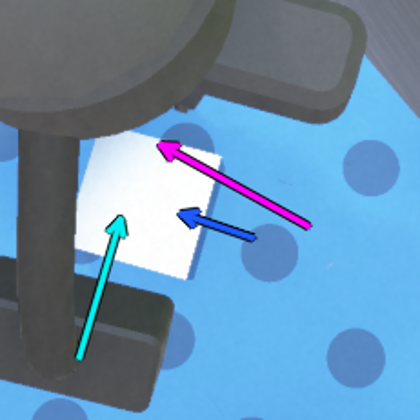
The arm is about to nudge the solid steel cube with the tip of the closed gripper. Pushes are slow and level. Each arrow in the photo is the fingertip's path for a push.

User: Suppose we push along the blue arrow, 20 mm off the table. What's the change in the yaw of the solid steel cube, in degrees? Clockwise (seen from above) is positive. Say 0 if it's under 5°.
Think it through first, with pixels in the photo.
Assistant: The push goes from (252, 237) to (181, 213).
In the photo, it goes mostly left.
The center of mass is at (148, 204).
The push's line passes through the center of mass.
Pushing left, through the center of mass, slides it with almost no turn.
Answer: 0
